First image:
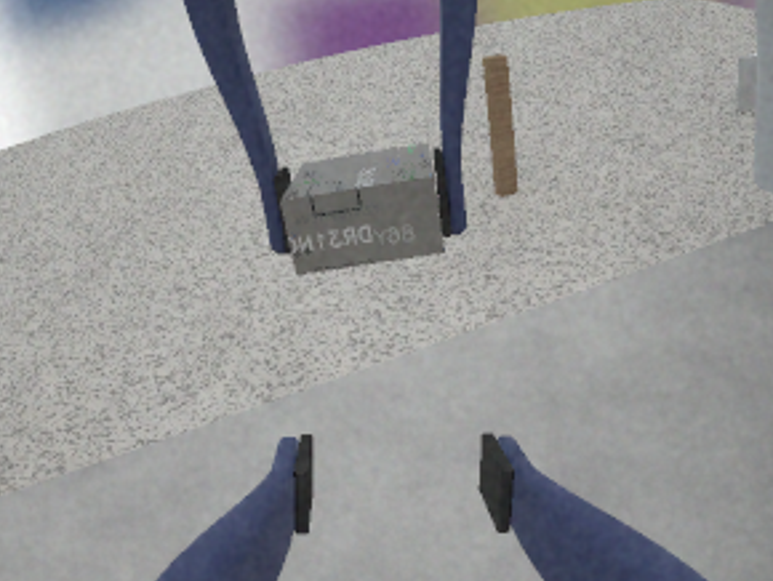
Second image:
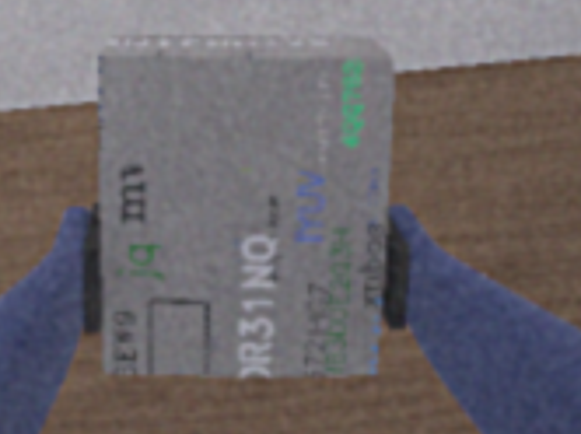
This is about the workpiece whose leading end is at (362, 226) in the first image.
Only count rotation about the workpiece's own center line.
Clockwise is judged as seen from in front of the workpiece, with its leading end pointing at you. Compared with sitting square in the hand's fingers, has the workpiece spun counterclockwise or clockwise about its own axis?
Counterclockwise
